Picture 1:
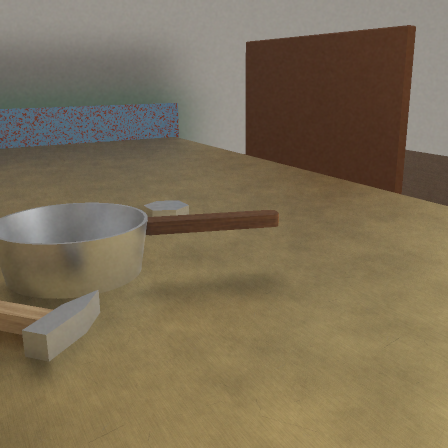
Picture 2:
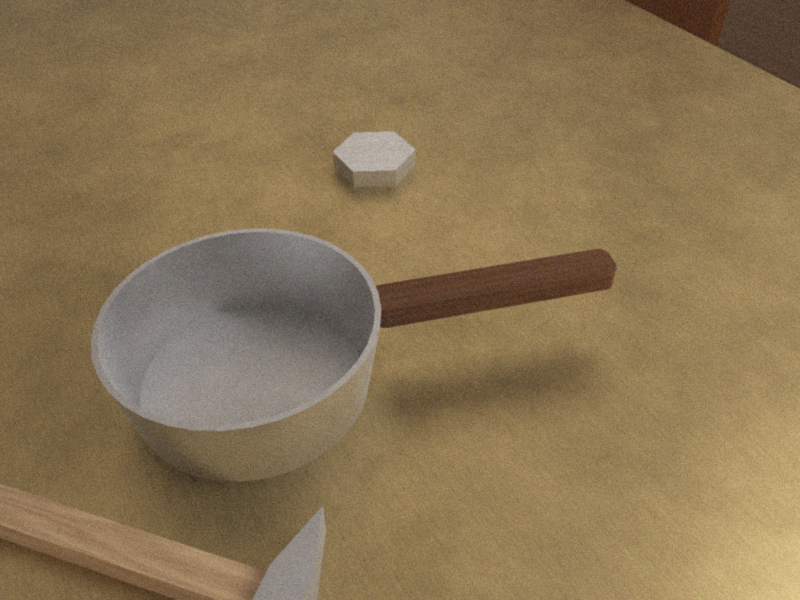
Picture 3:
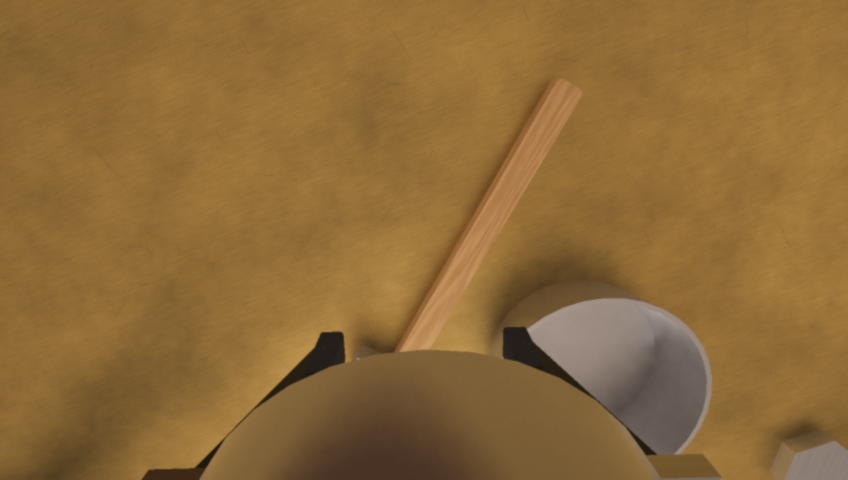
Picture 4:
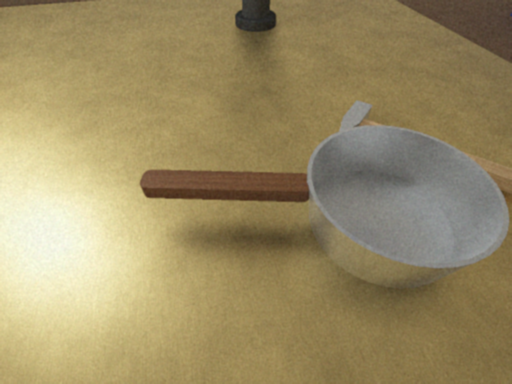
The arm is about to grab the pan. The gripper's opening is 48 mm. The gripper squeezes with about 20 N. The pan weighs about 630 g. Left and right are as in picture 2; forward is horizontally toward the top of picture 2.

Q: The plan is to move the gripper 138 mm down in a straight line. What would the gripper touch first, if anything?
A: Nothing
